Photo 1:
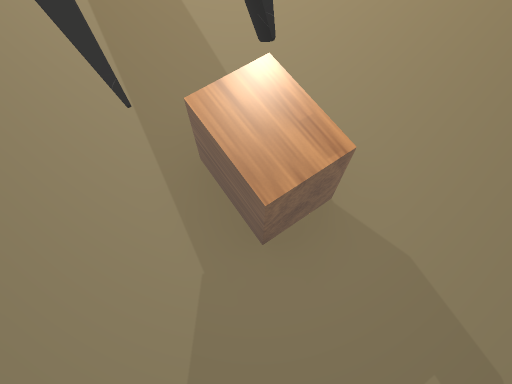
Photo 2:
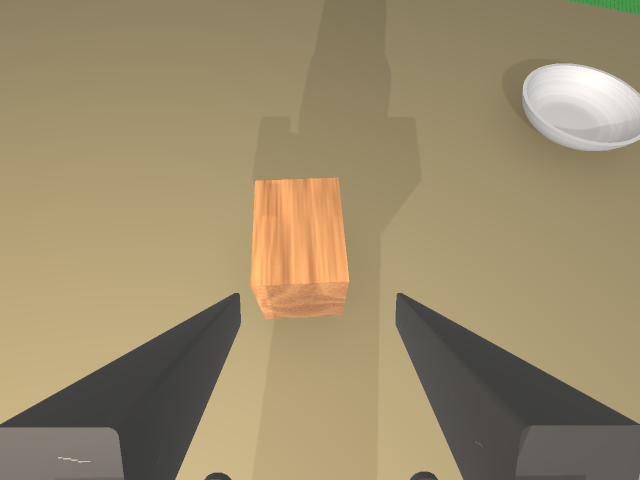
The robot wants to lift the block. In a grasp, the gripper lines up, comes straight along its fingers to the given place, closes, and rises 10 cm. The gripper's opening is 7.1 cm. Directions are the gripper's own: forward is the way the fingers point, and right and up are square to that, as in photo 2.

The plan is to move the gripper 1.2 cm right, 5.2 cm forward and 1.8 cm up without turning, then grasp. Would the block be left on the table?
Yes

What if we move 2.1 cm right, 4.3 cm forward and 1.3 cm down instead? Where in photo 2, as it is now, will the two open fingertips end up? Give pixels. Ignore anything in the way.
[293, 301] and [414, 301]

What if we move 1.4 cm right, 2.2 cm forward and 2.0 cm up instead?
[275, 255] and [414, 255]

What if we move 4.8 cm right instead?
[345, 308] and [499, 308]

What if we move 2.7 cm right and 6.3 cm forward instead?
[305, 270] and [416, 270]
